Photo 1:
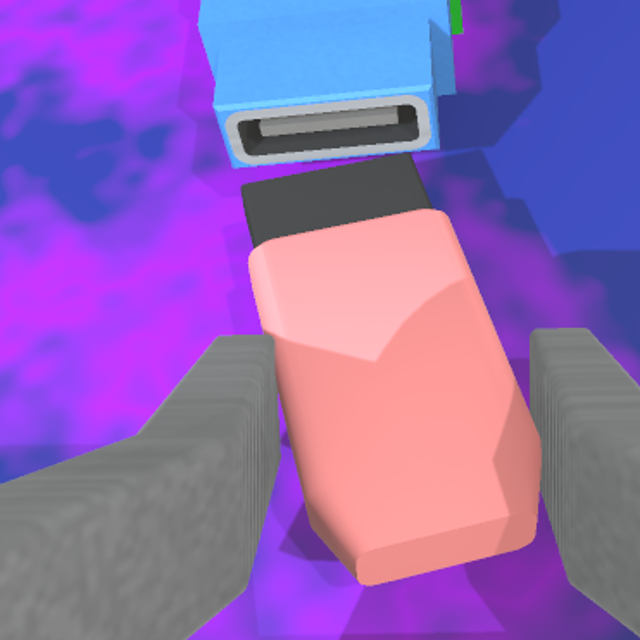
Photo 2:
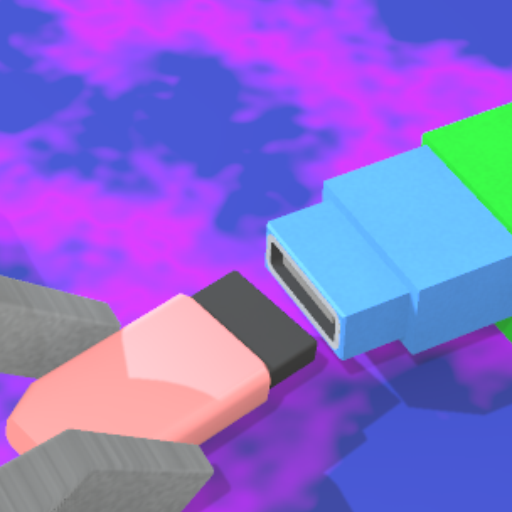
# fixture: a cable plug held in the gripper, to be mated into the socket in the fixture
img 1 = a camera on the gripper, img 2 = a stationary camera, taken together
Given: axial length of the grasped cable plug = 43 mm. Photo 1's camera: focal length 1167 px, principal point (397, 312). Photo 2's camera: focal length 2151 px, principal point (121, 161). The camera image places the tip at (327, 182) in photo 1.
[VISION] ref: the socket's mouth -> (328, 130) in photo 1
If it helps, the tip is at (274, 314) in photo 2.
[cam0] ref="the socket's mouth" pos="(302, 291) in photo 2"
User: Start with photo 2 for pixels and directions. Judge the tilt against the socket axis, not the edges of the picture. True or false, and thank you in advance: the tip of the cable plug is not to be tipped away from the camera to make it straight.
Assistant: True
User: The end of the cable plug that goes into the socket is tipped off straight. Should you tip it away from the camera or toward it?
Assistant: toward
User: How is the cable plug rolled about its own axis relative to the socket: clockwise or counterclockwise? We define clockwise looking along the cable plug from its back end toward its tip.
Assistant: Clockwise
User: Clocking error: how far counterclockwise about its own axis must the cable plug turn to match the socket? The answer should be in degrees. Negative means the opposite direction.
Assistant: 5.7
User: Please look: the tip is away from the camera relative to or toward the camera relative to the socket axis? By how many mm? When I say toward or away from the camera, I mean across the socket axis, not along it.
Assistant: 2.8 mm away
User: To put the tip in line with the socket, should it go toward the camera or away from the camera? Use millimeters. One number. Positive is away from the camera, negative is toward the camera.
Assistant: -2.8
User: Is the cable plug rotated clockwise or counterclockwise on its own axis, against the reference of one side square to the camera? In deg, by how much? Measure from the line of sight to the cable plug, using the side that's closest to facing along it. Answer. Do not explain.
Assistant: 29.6 degrees counterclockwise
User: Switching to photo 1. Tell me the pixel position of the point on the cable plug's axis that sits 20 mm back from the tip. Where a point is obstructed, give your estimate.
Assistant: (375, 328)
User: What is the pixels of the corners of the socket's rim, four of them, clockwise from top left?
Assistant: (235, 120), (415, 103), (420, 140), (246, 156)
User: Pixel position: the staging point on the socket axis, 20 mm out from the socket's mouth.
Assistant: (324, 283)
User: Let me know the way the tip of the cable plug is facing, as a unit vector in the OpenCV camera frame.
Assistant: [-0.25, -0.73, 0.63]
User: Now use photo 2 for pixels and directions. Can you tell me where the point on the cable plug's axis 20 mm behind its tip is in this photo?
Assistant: (170, 379)
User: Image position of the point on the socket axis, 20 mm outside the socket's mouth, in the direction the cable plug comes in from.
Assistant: (178, 337)
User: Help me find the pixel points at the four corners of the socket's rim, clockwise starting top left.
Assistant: (271, 239), (336, 318), (334, 344), (270, 265)
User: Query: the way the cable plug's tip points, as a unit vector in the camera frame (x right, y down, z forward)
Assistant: [0.76, -0.42, 0.50]
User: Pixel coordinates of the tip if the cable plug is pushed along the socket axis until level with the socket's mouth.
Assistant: (299, 304)
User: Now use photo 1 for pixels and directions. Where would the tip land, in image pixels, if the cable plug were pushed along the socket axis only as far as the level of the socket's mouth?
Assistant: (328, 154)
